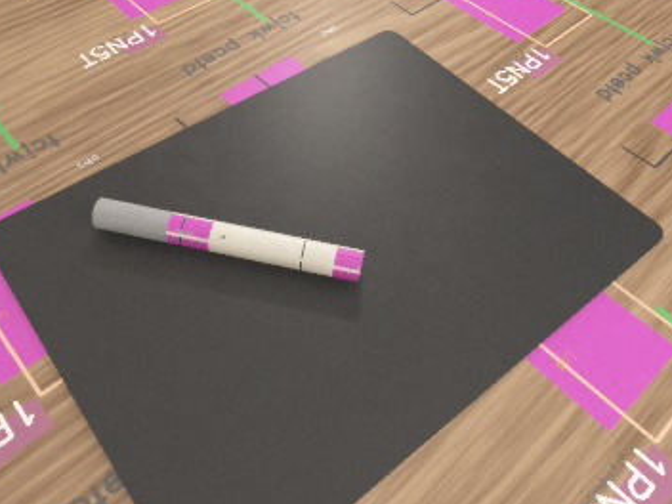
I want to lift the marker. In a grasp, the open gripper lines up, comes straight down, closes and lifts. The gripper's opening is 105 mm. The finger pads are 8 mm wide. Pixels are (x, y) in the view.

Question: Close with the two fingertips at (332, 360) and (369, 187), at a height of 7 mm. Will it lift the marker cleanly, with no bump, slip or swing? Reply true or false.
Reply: true
